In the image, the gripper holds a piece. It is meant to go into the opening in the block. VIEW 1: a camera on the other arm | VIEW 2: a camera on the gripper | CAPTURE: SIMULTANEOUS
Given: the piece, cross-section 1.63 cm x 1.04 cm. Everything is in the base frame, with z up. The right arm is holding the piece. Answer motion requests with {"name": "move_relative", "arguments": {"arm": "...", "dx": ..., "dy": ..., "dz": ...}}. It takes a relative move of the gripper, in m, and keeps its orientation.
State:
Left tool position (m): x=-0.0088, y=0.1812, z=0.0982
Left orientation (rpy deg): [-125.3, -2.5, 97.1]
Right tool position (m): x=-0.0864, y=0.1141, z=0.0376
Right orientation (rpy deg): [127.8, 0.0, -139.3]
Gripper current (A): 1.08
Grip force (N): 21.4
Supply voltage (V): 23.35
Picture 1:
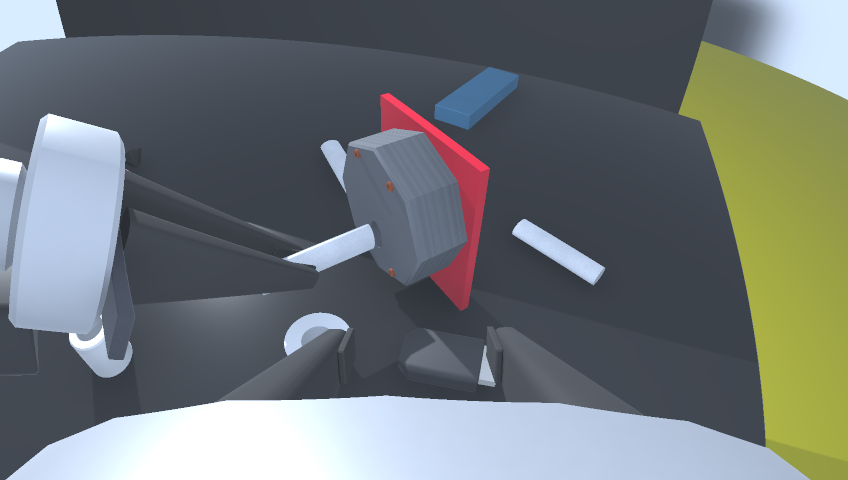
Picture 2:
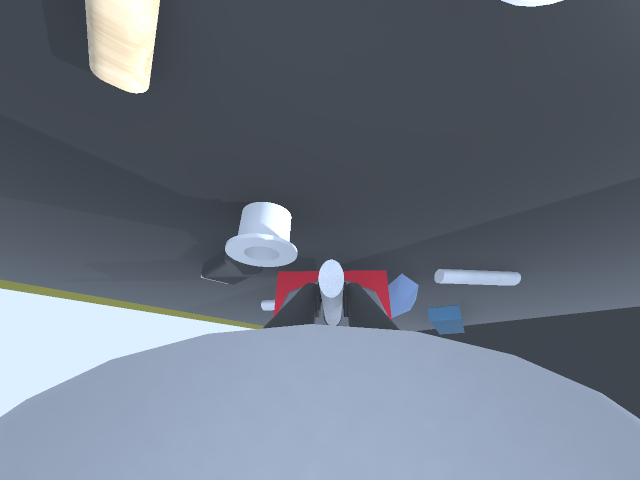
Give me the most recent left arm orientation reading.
[-125.3, -2.5, 97.1]
